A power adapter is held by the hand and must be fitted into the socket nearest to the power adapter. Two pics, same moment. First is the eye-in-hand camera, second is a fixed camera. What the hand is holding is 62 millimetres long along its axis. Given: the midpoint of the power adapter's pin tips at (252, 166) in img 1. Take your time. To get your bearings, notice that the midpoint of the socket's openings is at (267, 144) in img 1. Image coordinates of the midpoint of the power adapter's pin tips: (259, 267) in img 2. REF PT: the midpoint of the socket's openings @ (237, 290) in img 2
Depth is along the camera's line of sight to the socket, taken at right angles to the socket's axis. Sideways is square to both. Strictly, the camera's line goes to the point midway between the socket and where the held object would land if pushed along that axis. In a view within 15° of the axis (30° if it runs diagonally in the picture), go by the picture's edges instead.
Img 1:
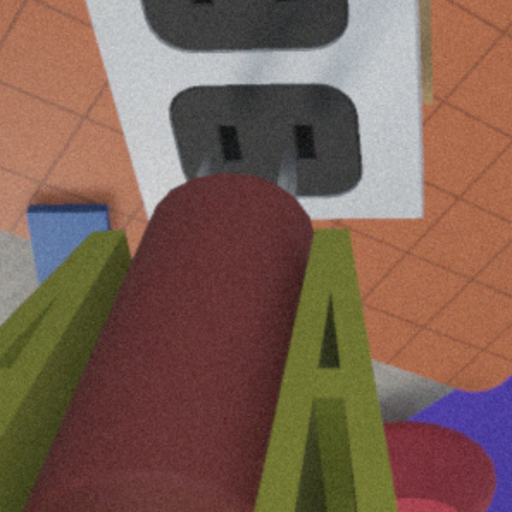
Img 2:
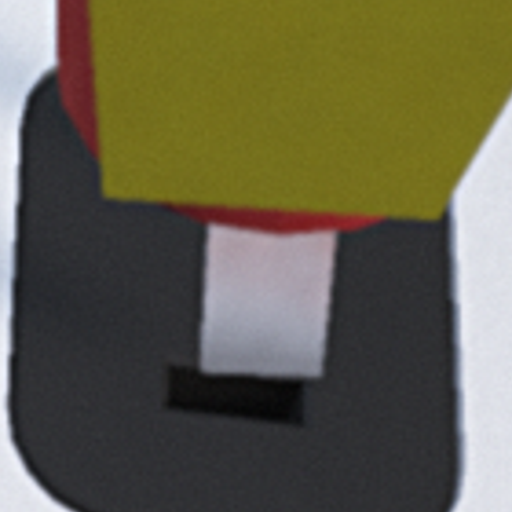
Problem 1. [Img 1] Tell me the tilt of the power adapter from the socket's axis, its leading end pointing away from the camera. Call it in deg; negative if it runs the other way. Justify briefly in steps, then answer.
If it were straight, the power adapter would be seen about 44° from end-on
It's seen about 34° from end-on
Its rear end leans 44 - 34 = 10° closer to the camera, so its leading end points farther from the camera
=> 10
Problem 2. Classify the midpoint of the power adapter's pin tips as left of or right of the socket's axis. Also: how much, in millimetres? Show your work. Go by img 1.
Leading end at (252, 166), socket at (267, 144)
Gap along the axis ≈ 5.1 mm
Pushed straight in, it lands at (257, 145)
Its miss has a component of 9.3 px left
Scale that way ≈ 6.0 px/mm
Offset = 9.3 / 6.0 = 1.6 mm
=> 1.6 mm left
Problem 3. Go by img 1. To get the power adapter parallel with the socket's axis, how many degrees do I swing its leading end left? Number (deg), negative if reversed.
0
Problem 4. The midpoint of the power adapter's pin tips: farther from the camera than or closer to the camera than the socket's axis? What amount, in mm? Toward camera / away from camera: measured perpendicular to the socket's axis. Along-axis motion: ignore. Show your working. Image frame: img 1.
Img 1: leading end at (252, 166), socket at (267, 144)
Img 2: leading end at (259, 267), socket at (237, 290)
Let g be the gap along the axis, d the offset away from img 1's camera, and s the offset to the right in img 1
s ≈ -1.6 mm
In img 1 it looks 3.9 mm out along the axis: 0.67 g + 0.74 d + 0.01 s = 3.9
In img 2 it looks 0.6 mm across the axis (right is positive): 1.0 d + 0.01 s = 0.6
Solving: g = 5.2 mm, d = 0.6 mm
=> 0.6 mm farther
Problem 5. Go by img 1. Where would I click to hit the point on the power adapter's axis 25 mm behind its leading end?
(223, 273)
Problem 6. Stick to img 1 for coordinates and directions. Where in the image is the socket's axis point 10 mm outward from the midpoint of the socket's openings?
(256, 187)
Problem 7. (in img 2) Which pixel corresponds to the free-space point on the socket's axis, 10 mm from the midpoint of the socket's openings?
(275, 190)
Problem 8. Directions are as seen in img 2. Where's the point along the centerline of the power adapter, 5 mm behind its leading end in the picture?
(263, 211)
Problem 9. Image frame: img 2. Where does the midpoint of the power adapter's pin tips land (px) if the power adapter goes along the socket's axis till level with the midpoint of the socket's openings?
(239, 316)
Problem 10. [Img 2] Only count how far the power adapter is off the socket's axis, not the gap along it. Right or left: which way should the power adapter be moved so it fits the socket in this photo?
left
